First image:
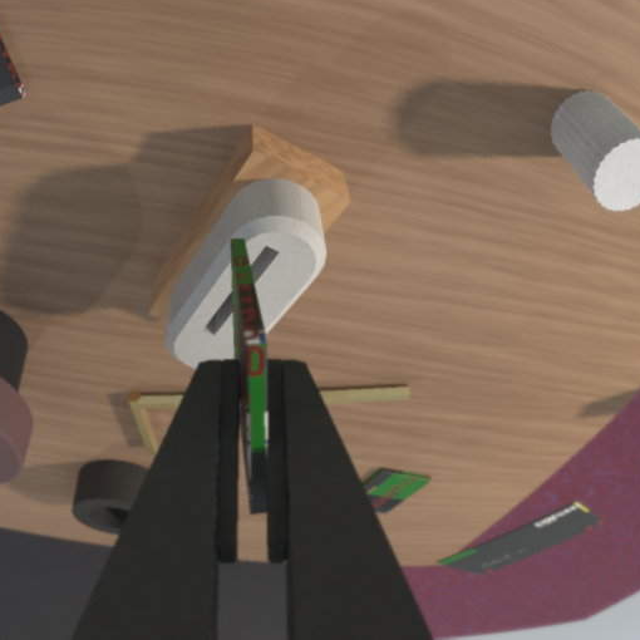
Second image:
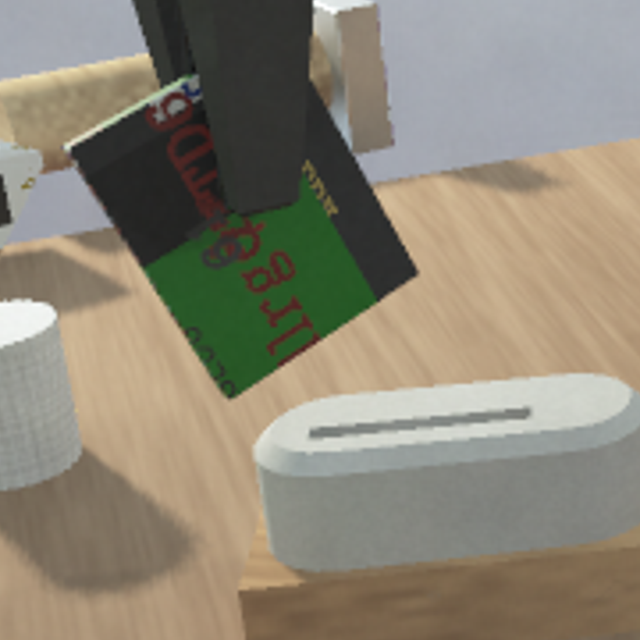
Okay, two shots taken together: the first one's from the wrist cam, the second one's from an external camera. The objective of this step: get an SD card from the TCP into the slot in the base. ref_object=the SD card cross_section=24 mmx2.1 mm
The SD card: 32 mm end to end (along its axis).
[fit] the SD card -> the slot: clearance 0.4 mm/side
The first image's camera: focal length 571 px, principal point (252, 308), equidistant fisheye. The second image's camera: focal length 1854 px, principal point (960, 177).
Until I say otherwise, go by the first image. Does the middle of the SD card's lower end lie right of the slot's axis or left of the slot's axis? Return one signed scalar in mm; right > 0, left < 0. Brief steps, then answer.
Leading end at (239, 311), slot at (238, 293)
Gap along the axis ≈ 14.0 mm
Pushed straight in, it lands at (240, 254)
Its miss has a component of 1.2 px right
Scale that way ≈ 5.55 px/mm
Offset = 1.2 / 5.55 = 0.2 mm
Final answer: +0.2
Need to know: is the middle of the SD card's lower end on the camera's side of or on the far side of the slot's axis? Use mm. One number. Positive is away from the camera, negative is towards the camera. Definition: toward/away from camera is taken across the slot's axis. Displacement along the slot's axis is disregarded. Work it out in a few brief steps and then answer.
The first image: leading end at (239, 311), slot at (238, 293)
The second image: leading end at (324, 334), slot at (421, 423)
Let g be the gap along the axis, d the offset away from the first image's camera, and s the offset to the right in the first image
s ≈ 0.2 mm
In the first image it looks 2.7 mm out along the axis: 0.69 g + 0.73 d = 2.7
In the second image it looks -8.9 mm across the axis (right is positive): 0.93 d - 0.36 s = -8.9
Solving: g = 14.0 mm, d = -9.5 mm
Final answer: -9.5
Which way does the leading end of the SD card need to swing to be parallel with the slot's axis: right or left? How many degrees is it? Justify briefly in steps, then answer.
Leading end at (239, 311)
30 mm back along its center line: (256, 427)
If it were straight, that would be at (236, 483)
The difference has a component of 17.9 px right
At about 8.55 px/mm, that's 17.9 / 8.55 = 2.1 mm
Its rear end leans asin(2.1 / 30) = 4° that way, so its leading end points left
Final answer: 4° right
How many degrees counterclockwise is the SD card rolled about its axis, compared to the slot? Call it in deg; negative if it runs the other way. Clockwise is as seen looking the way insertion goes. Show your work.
Across its leading end, its midline runs from (232, 311) to (245, 310)
Matched to the slot, that would run from (233, 308) to (245, 313)
So it's rolled about 30° counterclockwise
Final answer: +30
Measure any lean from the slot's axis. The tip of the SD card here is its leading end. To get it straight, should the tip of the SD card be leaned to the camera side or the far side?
Lean it 20° to the camera side.
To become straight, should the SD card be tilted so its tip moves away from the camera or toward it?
It should be tilted so its tip moves toward the camera.
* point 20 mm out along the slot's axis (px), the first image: (236, 378)
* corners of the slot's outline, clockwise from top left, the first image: (265, 245), (279, 252), (214, 335), (201, 330)
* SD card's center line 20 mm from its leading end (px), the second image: (233, 183)
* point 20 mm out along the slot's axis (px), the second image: (401, 261)
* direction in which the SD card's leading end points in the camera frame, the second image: [0.31, 0.83, 0.47]
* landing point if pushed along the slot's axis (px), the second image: (340, 448)
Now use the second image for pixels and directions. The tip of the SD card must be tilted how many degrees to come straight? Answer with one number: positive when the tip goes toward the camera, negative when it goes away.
+3°
